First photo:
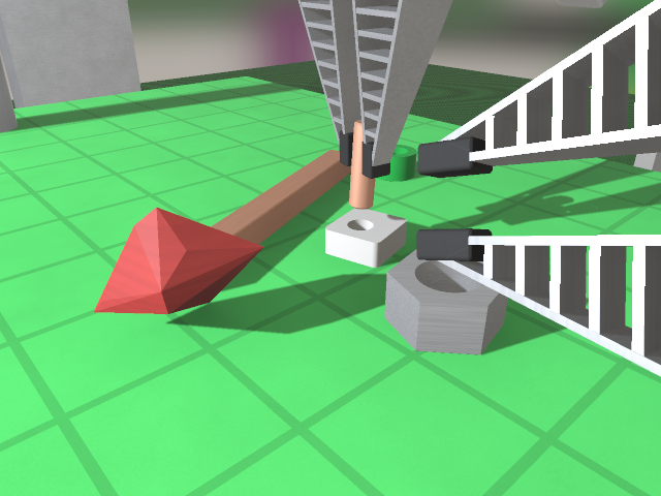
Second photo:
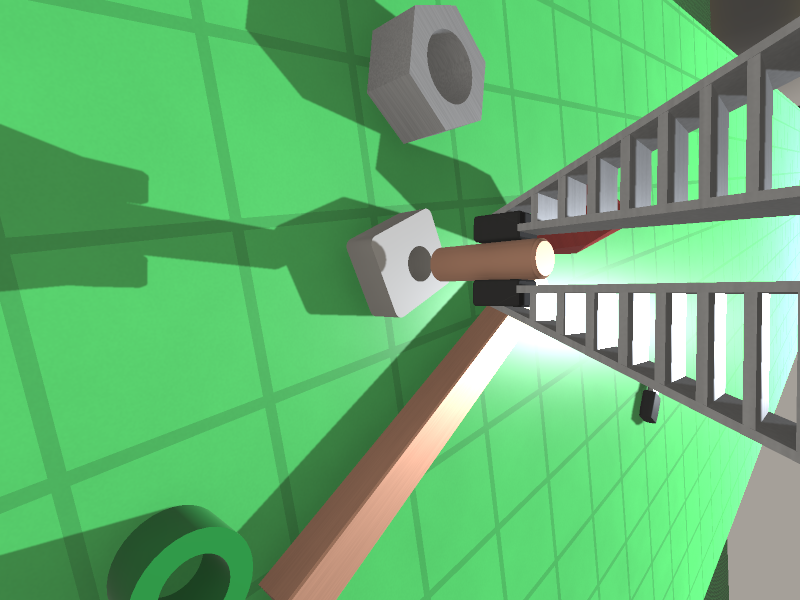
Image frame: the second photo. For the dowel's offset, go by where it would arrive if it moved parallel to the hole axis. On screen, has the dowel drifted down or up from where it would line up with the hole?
Down

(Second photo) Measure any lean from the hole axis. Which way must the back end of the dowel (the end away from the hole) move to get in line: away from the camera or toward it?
Away from the camera

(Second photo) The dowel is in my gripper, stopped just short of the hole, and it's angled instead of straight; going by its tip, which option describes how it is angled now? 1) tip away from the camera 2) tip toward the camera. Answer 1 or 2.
1

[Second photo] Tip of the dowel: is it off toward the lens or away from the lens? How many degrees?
Away from the lens, 3°
